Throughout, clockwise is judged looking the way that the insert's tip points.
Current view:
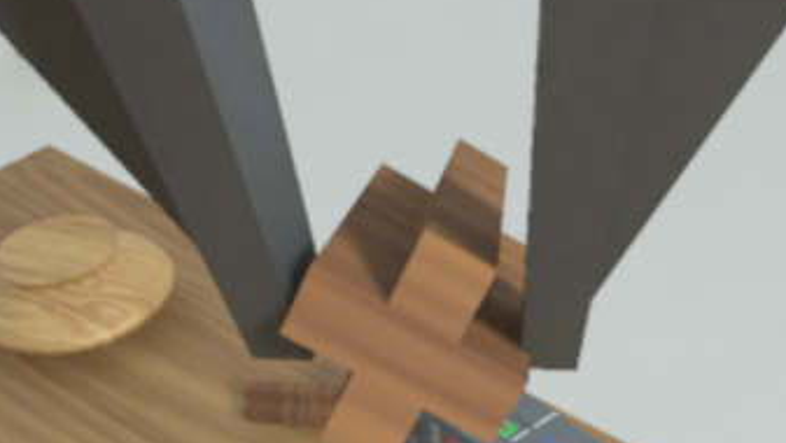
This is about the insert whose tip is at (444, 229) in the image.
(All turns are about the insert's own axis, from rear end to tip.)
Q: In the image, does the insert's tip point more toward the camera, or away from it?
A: Away

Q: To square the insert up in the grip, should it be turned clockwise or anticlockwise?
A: Anticlockwise

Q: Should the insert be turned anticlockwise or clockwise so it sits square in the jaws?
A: Anticlockwise
